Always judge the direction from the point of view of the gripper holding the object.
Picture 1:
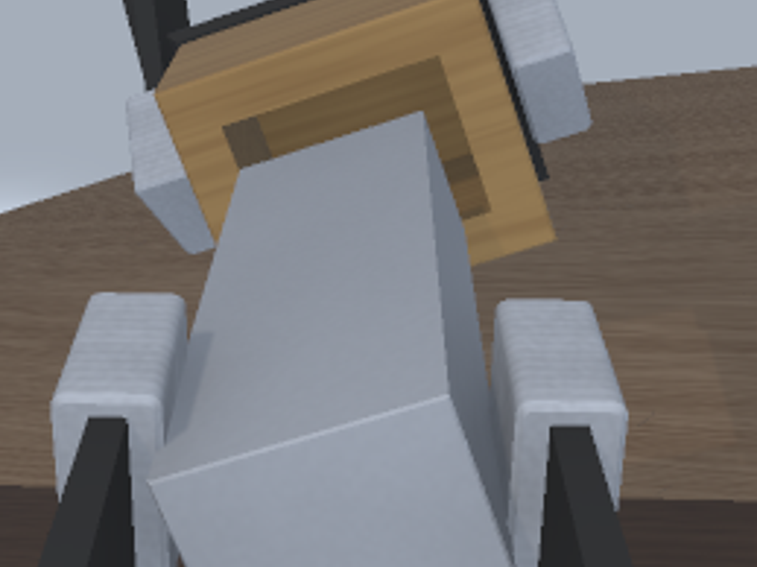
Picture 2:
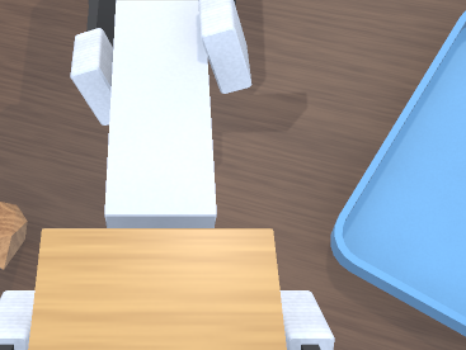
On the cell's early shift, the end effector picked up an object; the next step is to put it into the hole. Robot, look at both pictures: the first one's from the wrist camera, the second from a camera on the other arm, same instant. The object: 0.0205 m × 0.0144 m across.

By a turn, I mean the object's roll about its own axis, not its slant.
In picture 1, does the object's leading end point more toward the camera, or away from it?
Away
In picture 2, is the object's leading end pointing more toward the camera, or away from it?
Toward
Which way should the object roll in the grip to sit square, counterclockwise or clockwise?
Clockwise
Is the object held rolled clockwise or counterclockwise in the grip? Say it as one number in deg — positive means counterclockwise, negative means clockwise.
20.3
